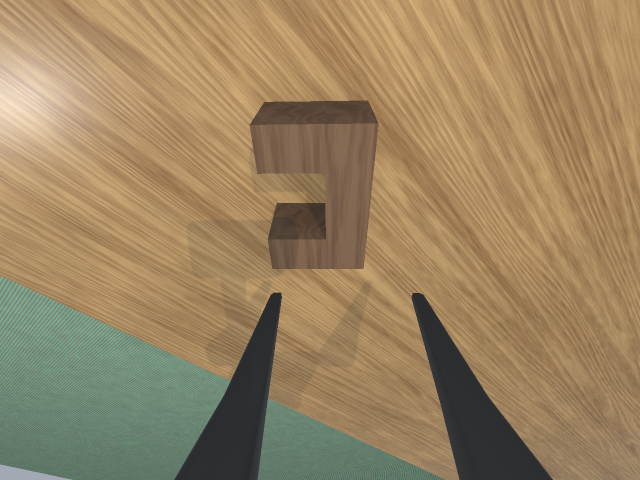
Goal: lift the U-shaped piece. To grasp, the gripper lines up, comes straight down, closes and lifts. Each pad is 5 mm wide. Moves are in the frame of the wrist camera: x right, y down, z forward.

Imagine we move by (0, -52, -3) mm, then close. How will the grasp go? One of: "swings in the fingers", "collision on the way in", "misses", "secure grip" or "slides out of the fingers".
secure grip

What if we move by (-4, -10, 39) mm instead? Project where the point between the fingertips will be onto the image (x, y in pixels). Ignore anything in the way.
(334, 265)

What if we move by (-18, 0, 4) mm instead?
(307, 294)
